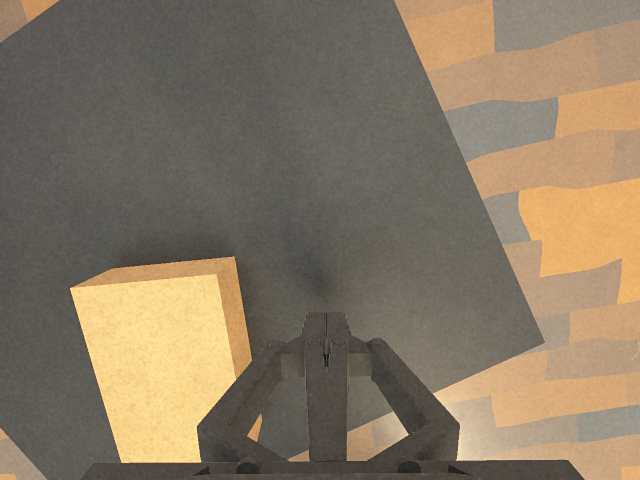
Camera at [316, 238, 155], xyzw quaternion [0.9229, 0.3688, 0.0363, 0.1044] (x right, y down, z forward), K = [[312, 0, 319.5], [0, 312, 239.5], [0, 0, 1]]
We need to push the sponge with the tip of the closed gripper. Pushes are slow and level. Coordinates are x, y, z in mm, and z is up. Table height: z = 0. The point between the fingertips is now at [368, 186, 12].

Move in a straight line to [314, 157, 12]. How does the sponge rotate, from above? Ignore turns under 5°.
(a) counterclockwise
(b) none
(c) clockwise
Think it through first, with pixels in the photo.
The push goes from [325, 321] to [204, 289].
In the photo, it goes mostly left.
The center of mass is at [180, 363].
The push's line passes above the center of mass.
Pushing left, above the center of mass, turns it counterclockwise.
Answer: a

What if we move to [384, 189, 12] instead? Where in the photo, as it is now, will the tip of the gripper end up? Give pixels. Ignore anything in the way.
[352, 337]

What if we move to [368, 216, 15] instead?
[369, 282]

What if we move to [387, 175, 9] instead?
[337, 356]
